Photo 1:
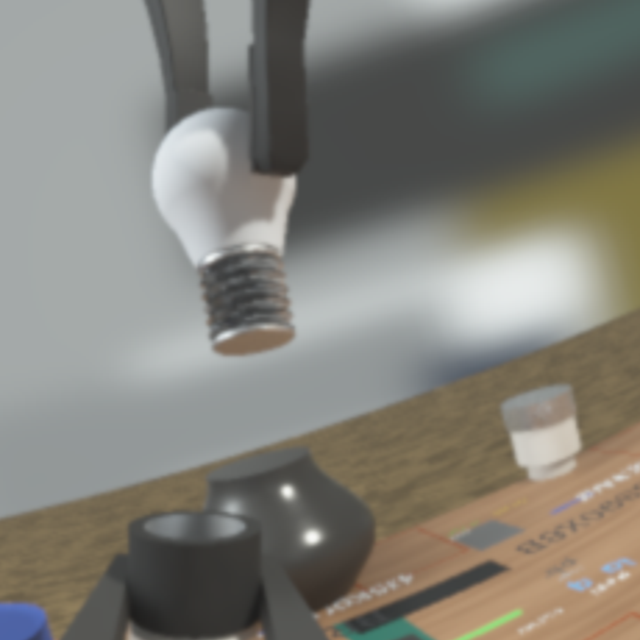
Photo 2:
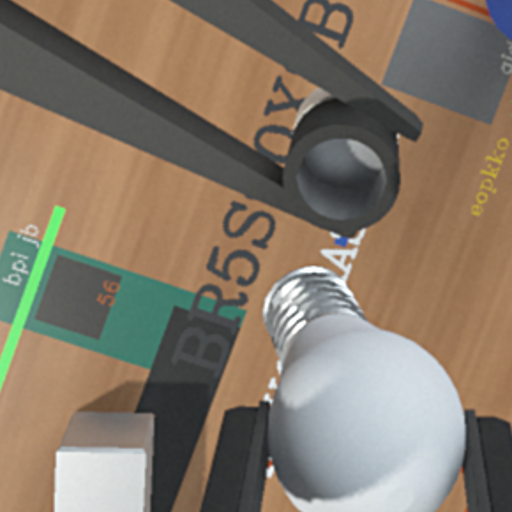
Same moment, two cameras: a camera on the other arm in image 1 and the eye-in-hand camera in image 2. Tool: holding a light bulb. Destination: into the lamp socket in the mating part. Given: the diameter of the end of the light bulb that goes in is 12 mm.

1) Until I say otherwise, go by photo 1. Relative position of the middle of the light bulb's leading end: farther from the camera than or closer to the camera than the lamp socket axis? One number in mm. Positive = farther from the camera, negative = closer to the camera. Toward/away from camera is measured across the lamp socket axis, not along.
0.6
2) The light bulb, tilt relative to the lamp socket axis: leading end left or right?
right
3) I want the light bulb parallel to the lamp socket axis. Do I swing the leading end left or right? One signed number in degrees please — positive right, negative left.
-9
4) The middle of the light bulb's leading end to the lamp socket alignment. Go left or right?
left
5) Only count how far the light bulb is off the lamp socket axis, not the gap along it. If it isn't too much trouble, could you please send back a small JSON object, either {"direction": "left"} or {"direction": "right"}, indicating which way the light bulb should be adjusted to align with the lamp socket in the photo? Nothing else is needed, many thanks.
{"direction": "left"}
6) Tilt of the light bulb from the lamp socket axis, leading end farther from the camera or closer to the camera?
closer
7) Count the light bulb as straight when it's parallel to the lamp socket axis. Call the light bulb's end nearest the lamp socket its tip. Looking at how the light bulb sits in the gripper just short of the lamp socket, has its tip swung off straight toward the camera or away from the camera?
Its tip has swung 17° toward the camera.
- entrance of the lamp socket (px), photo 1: (194, 525)
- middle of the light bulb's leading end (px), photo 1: (254, 343)
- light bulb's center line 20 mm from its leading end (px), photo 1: (229, 210)
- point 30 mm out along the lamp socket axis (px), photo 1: (194, 304)
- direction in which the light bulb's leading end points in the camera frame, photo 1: [0.14, 0.91, -0.40]
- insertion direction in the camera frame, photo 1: [0.00, 0.99, -0.12]
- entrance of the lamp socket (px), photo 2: (341, 179)
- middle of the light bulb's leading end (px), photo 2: (306, 304)
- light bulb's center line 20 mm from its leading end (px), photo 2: (351, 399)
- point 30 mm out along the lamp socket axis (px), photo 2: (332, 278)
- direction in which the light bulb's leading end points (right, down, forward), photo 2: [-0.26, -0.32, 0.91]
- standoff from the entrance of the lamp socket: 24.7 mm
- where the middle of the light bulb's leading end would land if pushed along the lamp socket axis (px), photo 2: (317, 220)
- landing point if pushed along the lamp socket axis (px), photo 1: (253, 524)
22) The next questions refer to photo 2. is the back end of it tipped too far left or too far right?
right
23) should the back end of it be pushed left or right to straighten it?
left
